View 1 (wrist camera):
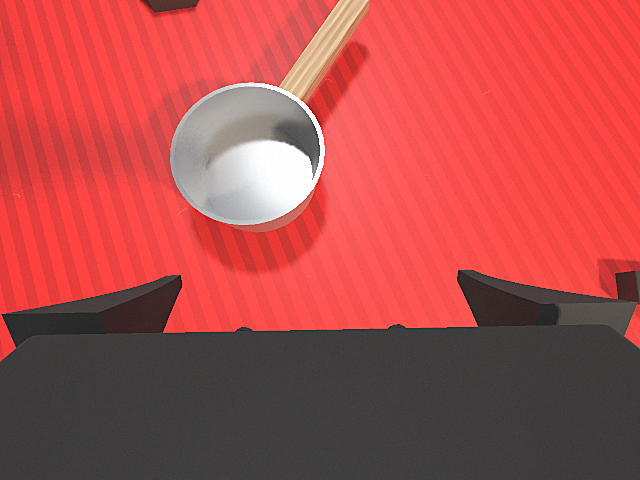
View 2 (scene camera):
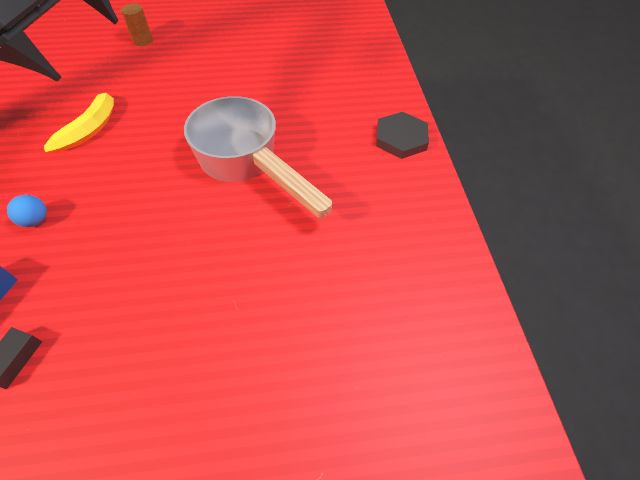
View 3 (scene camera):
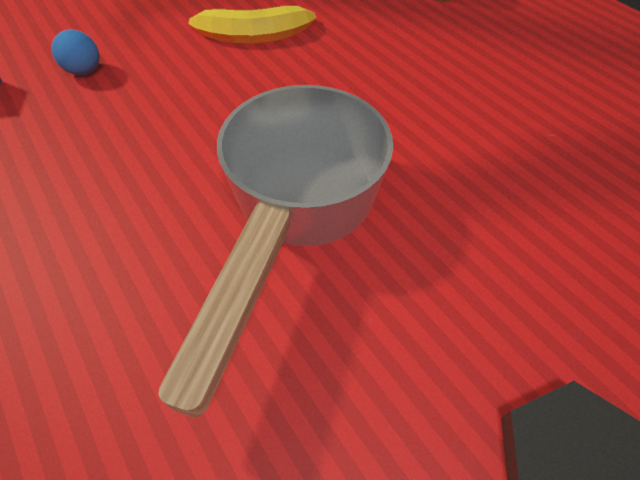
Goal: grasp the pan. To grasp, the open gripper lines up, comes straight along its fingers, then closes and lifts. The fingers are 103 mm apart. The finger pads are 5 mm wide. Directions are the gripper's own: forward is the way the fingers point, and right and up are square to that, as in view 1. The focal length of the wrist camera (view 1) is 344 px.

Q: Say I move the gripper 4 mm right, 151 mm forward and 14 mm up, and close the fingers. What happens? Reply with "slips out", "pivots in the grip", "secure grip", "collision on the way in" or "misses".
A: misses

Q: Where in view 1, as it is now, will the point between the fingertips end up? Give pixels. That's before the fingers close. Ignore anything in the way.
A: (322, 165)

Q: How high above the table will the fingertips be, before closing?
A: 57 mm

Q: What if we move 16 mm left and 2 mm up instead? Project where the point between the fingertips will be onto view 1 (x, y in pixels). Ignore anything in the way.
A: (276, 273)

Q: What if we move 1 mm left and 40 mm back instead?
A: (318, 350)

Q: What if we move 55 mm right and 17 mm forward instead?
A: (450, 255)

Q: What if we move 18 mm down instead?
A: (320, 318)
